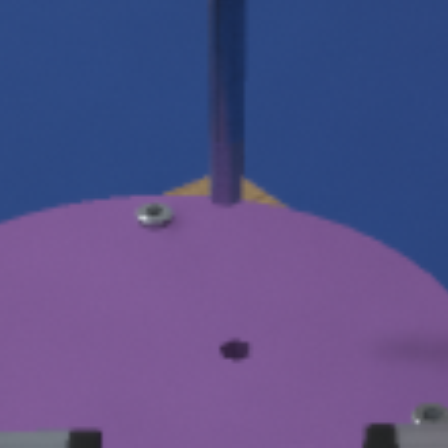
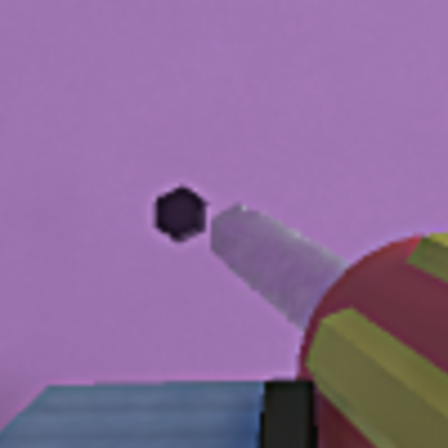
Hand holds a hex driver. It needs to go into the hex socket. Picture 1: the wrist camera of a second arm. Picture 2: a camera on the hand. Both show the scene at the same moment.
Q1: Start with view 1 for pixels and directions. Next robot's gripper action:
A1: Roll the hex driver 6 degrees clockwise, as seen from its rear end. Shift the hex driver 2 mm right and 2 mm closer to the camera. Then slide it straight in.
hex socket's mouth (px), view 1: [236, 350]
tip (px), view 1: [225, 199]
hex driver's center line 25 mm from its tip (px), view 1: [227, 31]
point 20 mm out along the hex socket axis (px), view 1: [237, 232]
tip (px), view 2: [237, 233]
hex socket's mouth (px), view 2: [180, 214]
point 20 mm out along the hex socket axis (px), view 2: [201, 231]
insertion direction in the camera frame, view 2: [-0.21, -0.02, 0.98]
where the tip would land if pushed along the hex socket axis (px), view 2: [208, 213]
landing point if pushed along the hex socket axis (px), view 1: [224, 343]
